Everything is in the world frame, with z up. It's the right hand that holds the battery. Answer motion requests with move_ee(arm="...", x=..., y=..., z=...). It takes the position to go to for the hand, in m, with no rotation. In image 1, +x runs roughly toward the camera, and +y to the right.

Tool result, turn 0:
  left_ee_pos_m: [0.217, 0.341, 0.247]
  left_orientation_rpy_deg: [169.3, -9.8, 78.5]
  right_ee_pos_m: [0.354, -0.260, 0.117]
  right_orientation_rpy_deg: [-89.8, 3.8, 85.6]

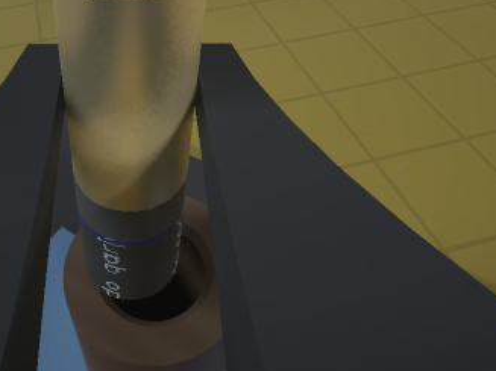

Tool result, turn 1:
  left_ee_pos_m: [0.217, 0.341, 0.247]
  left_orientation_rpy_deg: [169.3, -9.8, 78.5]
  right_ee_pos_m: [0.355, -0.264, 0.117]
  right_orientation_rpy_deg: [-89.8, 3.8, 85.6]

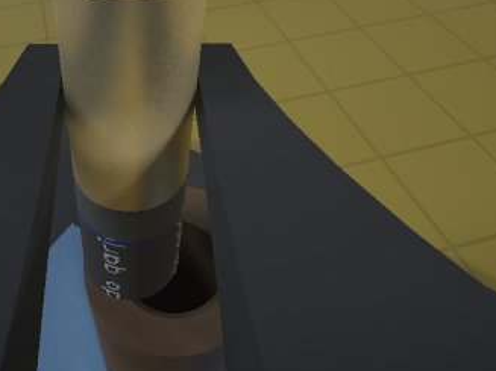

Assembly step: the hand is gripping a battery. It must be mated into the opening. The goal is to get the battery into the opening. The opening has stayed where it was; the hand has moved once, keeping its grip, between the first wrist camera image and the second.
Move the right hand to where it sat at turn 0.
move_ee(arm="right", x=0.354, y=-0.260, z=0.117)

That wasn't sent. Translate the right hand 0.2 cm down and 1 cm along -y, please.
move_ee(arm="right", x=0.355, y=-0.274, z=0.115)

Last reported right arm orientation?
[-89.8, 3.8, 85.6]
